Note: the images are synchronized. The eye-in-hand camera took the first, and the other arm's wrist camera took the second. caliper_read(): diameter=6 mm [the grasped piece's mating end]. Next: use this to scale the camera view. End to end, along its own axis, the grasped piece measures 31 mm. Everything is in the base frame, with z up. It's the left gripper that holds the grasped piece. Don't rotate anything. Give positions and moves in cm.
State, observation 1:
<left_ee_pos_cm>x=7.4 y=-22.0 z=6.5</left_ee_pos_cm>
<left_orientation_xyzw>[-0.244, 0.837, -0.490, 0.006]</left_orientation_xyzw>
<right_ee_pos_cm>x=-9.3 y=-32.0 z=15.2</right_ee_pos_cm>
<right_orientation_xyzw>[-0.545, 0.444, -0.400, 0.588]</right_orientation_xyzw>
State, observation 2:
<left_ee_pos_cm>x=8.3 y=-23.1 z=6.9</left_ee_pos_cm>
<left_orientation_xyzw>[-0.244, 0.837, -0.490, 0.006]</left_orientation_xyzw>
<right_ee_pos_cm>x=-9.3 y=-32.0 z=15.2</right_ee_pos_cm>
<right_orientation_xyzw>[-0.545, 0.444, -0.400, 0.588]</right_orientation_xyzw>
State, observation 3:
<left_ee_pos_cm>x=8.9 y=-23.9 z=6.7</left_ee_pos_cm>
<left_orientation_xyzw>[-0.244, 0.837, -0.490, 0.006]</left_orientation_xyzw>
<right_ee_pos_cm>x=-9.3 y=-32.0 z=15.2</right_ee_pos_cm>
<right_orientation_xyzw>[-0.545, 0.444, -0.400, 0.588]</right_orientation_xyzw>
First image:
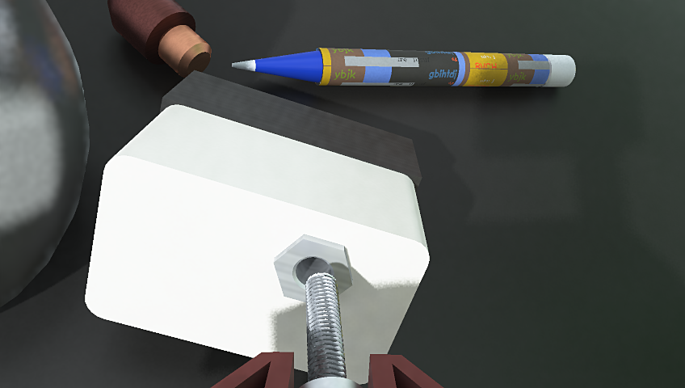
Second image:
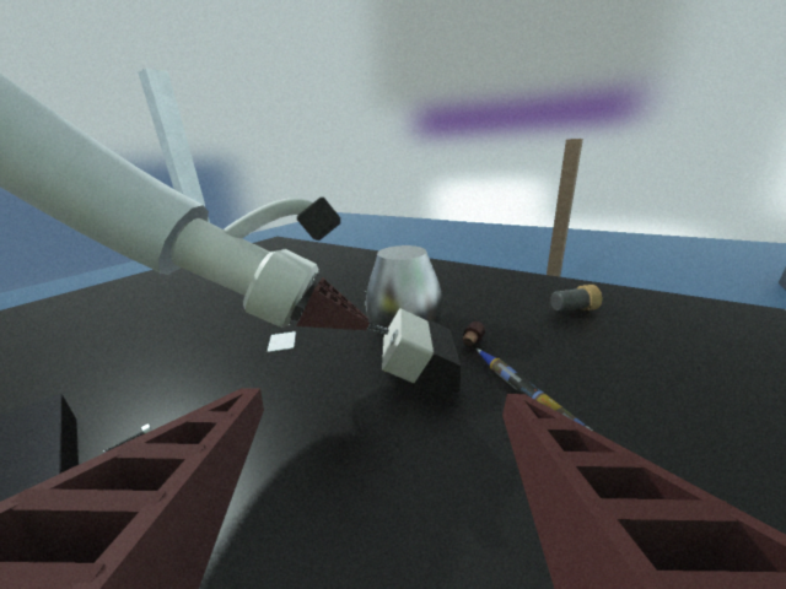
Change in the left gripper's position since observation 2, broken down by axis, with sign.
x=0.6 y=-0.8 z=-0.2
